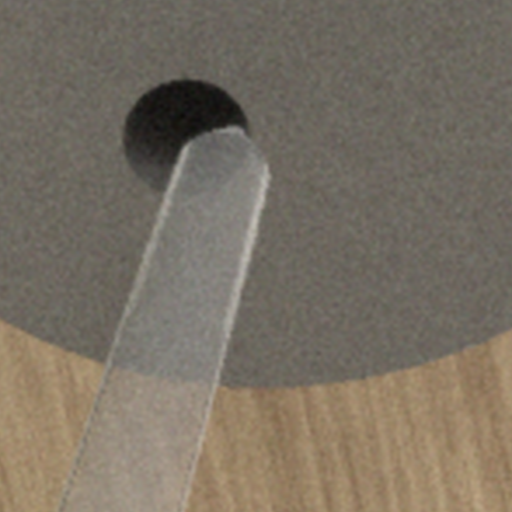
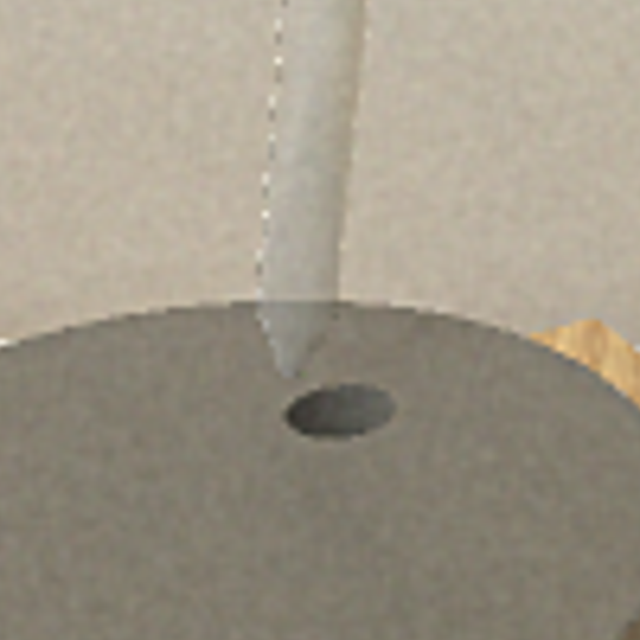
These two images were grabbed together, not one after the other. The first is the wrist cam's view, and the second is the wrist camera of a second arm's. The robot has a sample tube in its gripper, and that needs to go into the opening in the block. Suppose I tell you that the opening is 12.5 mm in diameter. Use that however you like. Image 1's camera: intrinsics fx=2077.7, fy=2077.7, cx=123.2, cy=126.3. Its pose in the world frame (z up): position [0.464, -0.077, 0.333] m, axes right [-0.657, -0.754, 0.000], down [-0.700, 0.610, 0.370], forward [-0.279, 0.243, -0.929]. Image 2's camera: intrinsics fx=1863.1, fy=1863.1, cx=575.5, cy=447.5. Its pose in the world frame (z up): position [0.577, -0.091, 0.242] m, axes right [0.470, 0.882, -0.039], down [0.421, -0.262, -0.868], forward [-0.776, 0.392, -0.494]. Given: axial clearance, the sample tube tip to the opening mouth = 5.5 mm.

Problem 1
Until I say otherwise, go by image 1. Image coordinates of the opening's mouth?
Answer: [186, 138]
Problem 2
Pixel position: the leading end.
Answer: [233, 136]
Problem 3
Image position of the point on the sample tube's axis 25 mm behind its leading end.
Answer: [194, 266]
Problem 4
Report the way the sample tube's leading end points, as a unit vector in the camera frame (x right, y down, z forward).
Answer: [0.18, -0.43, 0.88]
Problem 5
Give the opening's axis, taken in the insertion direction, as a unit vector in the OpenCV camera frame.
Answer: [0.00, -0.37, 0.93]
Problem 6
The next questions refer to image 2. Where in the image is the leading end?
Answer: [290, 374]
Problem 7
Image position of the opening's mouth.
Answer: [340, 411]
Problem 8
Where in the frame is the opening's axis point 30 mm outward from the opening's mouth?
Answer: [311, 155]
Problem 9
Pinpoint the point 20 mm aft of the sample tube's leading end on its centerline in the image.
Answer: [307, 202]
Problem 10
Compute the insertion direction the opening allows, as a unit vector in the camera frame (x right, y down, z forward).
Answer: [0.04, 0.87, 0.49]
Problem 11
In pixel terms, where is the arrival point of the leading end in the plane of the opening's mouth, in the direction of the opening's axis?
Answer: [296, 418]
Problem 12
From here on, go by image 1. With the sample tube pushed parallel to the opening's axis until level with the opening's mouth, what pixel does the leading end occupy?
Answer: [230, 115]
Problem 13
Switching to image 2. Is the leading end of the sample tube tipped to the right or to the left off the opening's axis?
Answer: left
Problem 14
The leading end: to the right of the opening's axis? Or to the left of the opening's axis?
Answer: left
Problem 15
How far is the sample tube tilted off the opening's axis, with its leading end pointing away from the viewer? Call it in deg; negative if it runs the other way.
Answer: 0
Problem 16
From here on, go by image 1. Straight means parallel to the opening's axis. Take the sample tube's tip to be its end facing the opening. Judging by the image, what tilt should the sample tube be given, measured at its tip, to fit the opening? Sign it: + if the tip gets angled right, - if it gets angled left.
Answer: -11°
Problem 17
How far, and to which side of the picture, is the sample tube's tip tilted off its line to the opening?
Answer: 11° to the right
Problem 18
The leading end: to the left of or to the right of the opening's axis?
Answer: right
